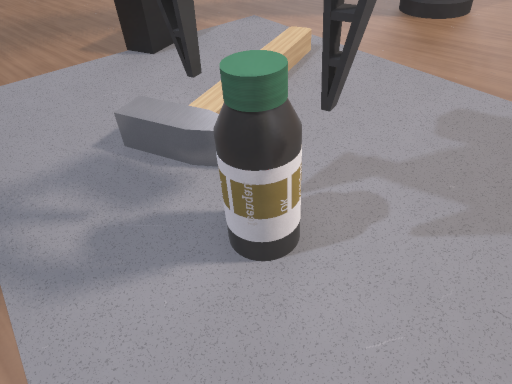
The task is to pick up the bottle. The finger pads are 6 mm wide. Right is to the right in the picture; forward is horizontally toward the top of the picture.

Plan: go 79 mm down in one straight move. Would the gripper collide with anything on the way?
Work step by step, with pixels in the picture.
Path of the gripper's tip: (255, 89) to (263, 221)
Height above the table: 89 mm to 10 mm
After 73 mm, the body of the gripper hits the bottle at (287, 64).
Answer: Yes.
